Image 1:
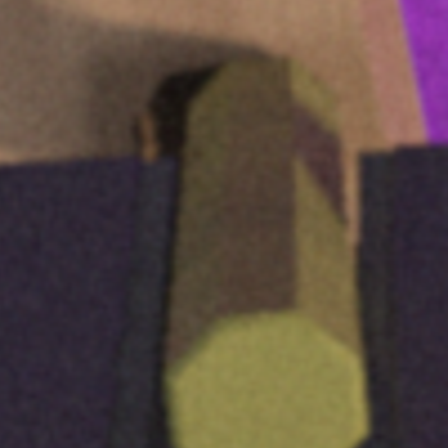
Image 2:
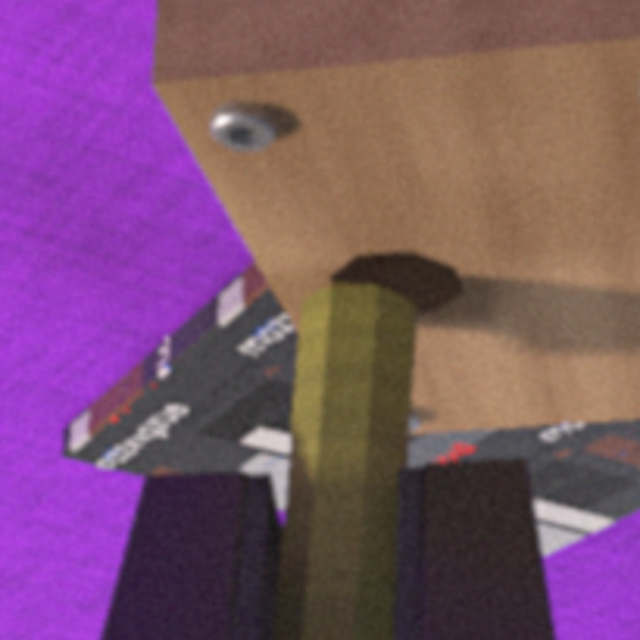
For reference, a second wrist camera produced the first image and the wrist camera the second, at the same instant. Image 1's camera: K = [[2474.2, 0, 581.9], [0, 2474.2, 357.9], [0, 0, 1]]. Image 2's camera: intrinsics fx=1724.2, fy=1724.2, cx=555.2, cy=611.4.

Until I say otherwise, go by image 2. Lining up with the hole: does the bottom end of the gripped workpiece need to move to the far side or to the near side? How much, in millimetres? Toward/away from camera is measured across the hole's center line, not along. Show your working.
Image 2: tip at [360, 307], hole at [397, 284]
Image 1: tip at [267, 126], hole at [219, 145]
Let g be the gap along the axis, d the offset away from image 2's camera, and s the offset to the right in image 2
s ≈ -3.4 mm
In image 2 it looks 2.2 mm out along the axis: 0.88 g + 0.48 d + 0.01 s = 2.2
In image 1 it looks -2.0 mm out along the axis: 0.35 g - 0.92 d + 0.16 s = -2.0
Solving: g = 1.4 mm, d = 2.1 mm
=> Near side, 2.1 mm
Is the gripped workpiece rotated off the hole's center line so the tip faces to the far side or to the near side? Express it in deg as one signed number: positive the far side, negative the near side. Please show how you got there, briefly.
If it were straight, the gripped workpiece would be seen about 62° from end-on
It's seen about 64° from end-on
Its back end leans 64 - 62 = 2° to the far side, so its tip points to the near side
=> -2
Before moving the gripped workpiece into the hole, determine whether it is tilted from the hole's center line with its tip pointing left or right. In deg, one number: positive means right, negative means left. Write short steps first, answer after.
Tip at [360, 307]
30 mm back along its center line: [337, 616]
If it were straight, that would be at [354, 614]
The difference has a component of 16.3 px left
At about 11.52 px/mm, that's 16.3 / 11.52 = 1.4 mm
Its back end leans asin(1.4 / 30) = 3° that way, so its tip points right
=> +3
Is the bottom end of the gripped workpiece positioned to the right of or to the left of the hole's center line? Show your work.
Tip at [360, 307], hole at [397, 284]
Gap along the axis ≈ 1.4 mm
Pushed straight in, it lands at [361, 294]
Its miss has a component of 36.5 px left
Scale that way ≈ 10.88 px/mm
Offset = 36.5 / 10.88 = 3.4 mm
=> Left
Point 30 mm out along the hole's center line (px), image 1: [186, 316]
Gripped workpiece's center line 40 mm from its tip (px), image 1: [267, 352]
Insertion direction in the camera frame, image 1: [-0.07, -0.42, 0.91]
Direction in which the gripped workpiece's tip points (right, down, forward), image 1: [-0.12, -0.40, 0.91]
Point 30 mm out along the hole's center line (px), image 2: [393, 593]
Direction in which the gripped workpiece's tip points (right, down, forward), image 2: [0.03, -0.96, 0.29]
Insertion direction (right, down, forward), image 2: [-0.01, -0.95, 0.31]
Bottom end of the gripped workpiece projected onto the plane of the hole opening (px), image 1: [267, 119]
